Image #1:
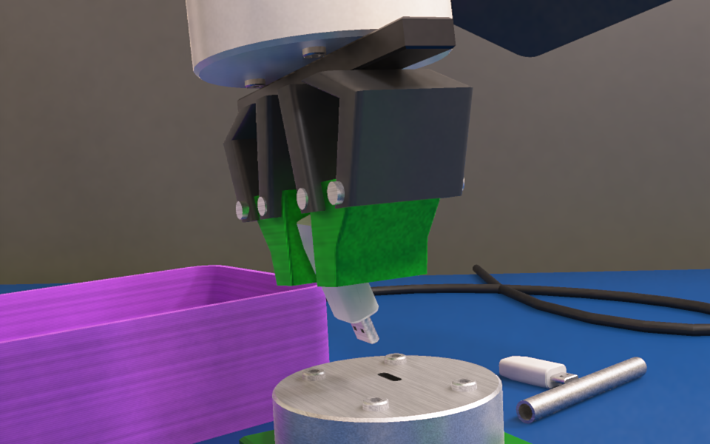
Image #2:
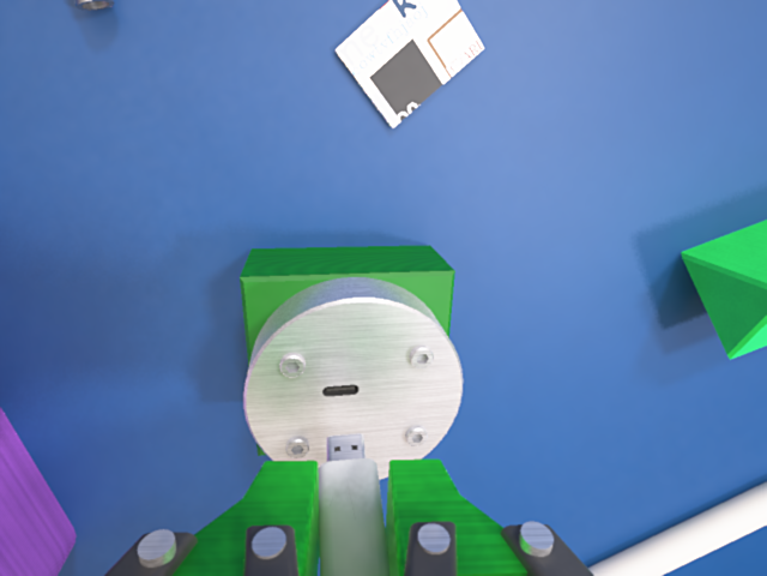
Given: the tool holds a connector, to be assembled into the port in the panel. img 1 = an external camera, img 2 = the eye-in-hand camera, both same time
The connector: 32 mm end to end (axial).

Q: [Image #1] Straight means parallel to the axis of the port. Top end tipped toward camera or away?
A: toward
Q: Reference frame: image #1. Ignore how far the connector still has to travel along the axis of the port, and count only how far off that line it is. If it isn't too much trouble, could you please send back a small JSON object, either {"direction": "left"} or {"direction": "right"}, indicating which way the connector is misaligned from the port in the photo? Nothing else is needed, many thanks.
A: {"direction": "left"}
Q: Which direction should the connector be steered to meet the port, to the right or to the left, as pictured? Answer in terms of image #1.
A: It should be steered to the right.
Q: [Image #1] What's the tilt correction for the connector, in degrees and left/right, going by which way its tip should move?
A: 19° left
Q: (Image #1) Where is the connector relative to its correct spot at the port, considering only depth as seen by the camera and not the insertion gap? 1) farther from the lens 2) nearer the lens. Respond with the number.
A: 2
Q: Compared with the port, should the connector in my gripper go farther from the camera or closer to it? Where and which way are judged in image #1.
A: It should go farther from the camera.
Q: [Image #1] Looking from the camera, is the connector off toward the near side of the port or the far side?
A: Near side
